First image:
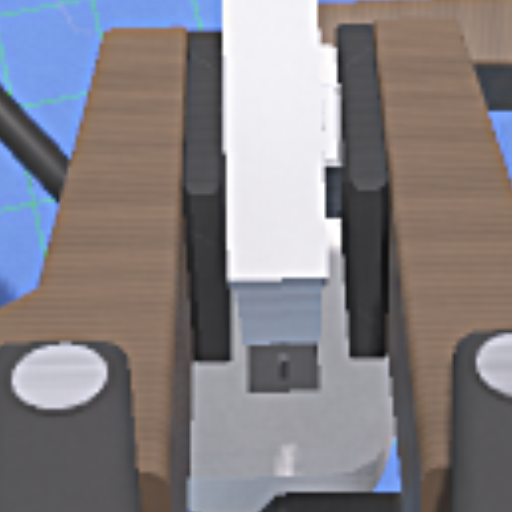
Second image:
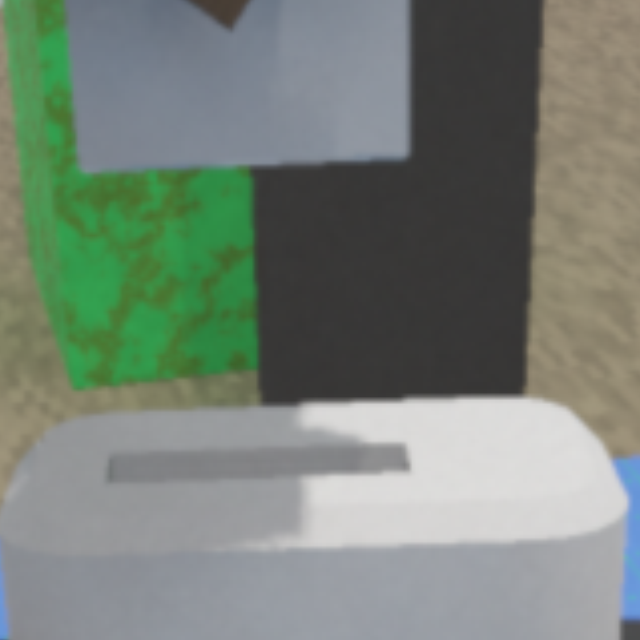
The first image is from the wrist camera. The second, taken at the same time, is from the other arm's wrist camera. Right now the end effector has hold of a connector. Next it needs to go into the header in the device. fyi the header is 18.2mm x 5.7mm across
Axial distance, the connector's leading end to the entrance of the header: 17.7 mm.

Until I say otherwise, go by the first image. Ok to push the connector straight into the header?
Yes. It's lined up and straight, so slide it straight in.
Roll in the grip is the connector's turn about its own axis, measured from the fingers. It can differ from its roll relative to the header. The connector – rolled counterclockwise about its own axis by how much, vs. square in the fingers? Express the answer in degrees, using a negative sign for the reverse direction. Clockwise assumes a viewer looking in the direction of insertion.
0
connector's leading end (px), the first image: [278, 223]
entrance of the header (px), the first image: [280, 282]
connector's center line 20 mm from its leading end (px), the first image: [273, 137]
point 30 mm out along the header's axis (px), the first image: [275, 173]
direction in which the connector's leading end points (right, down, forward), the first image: [0.06, 0.32, 0.94]
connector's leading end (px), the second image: [244, 157]
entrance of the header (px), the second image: [257, 462]
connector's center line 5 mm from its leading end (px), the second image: [240, 62]
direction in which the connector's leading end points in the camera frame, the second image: [0.05, 0.88, 0.47]
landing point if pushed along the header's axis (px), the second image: [257, 462]
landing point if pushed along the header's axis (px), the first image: [280, 282]
